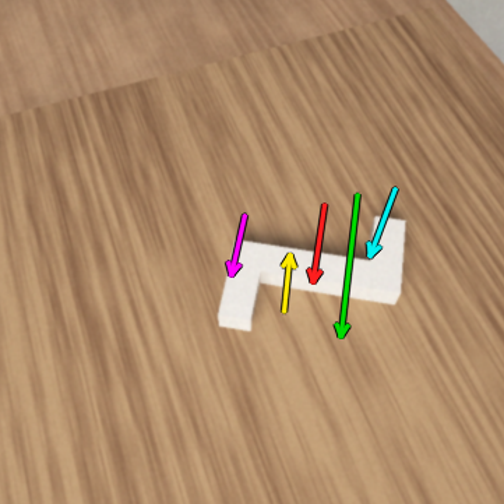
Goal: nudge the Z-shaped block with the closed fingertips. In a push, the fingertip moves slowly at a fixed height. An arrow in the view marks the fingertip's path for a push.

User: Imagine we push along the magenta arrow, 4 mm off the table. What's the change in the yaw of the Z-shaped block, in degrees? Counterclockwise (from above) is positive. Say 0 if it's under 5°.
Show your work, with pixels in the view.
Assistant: The push goes from (244, 215) to (231, 274).
In the view, it goes mostly down.
The center of mass is at (314, 272).
The push's line passes left of the center of mass.
Pushing down, left of the center of mass, turns it counterclockwise.
Answer: 24
